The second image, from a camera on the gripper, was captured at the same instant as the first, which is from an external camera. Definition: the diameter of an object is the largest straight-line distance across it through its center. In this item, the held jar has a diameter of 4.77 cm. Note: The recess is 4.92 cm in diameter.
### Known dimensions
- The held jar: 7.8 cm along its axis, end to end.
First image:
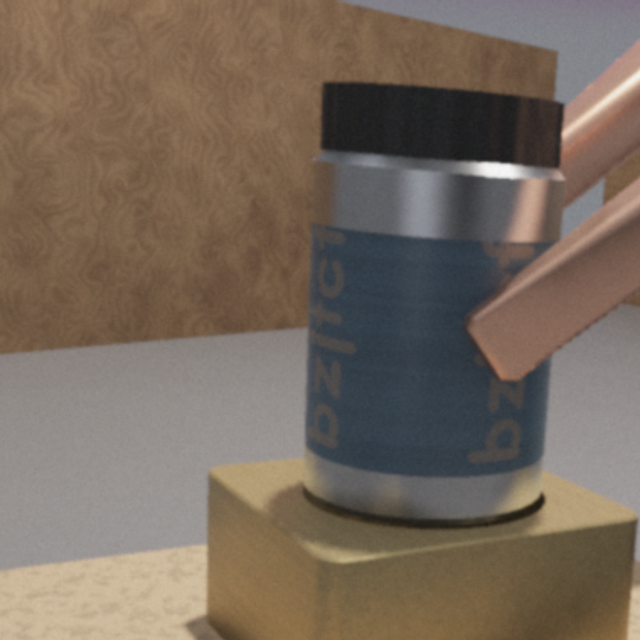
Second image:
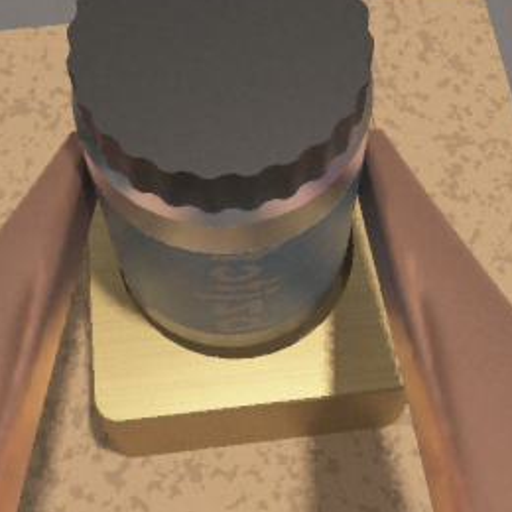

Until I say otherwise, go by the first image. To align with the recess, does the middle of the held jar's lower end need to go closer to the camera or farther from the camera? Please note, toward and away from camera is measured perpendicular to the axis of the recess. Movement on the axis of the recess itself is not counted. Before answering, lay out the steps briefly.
The first image: lower end at (423, 490), recess at (425, 492)
The second image: lower end at (231, 233), recess at (235, 238)
Let g be the gap along the axis, d the offset away from the first image's camera, and s the offset to the right in the first image
s ≈ -0.5 mm
In the first image it looks 0.2 mm out along the axis: 0.96 g + 0.28 d = 0.2
In the second image it looks -0.8 mm across the axis (right is positive): 0.92 d - 0.39 s = -0.8
Solving: g = 0.5 mm, d = -1.1 mm
=> Farther
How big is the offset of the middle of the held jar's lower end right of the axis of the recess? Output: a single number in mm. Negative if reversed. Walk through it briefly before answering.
Lower end at (423, 490), recess at (425, 492)
Gap along the axis ≈ 0.5 mm
Pushed straight in, it lands at (423, 493)
Its miss has a component of 2.5 px left
Scale that way ≈ 4.95 px/mm
Offset = 2.5 / 4.95 = 0.5 mm
=> -0.5
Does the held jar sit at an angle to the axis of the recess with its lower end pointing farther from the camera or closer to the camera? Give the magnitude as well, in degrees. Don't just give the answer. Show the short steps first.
If it were straight, the held jar would be seen about 74° from end-on
It's seen about 73° from end-on
Its rear end leans 74 - 73 = 1° closer to the camera, so its lower end points farther from the camera
=> Farther, 1°
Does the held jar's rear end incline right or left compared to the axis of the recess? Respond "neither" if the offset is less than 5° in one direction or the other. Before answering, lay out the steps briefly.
Lower end at (423, 490)
50 mm back along its center line: (437, 243)
If it were straight, that would be at (435, 243)
The difference has a component of 1.5 px right
At about 5.19 px/mm, that's 1.5 / 5.19 = 0.3 mm
Its rear end leans asin(0.3 / 50) = 0° that way
=> neither
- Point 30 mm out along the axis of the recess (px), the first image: (433, 346)
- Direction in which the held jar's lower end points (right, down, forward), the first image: [-0.08, 0.97, 0.21]
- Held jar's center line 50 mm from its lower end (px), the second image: (224, 123)
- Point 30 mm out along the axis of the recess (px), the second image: (235, 179)
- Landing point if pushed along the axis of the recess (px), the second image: (231, 234)
